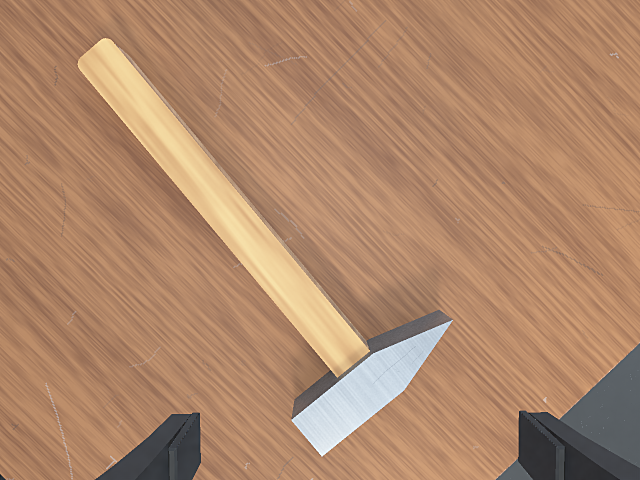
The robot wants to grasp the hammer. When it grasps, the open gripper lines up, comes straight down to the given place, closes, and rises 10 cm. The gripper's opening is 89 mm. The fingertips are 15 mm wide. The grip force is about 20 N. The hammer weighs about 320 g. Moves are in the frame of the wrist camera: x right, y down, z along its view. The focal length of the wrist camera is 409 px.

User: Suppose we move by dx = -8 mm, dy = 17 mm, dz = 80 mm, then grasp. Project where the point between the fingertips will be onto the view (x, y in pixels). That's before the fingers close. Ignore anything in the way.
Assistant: [326, 391]

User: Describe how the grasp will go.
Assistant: It's held firmly, and lifts cleanly.

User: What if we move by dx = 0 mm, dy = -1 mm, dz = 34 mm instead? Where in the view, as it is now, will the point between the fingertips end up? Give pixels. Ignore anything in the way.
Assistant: [350, 389]
